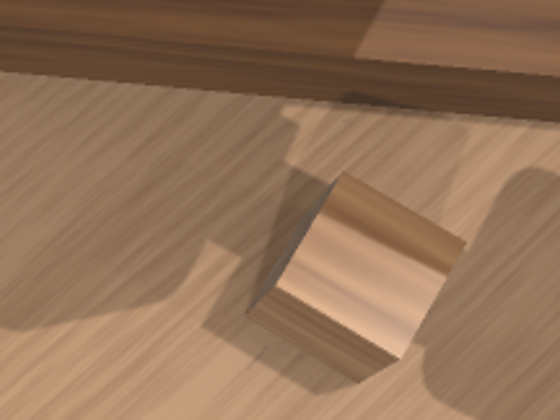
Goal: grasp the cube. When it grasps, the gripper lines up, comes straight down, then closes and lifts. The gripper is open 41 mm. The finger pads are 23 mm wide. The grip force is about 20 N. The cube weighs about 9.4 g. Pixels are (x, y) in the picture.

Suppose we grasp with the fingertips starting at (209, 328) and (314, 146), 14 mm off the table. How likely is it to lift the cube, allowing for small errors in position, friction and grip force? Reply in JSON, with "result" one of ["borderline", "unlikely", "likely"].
{"result": "likely"}
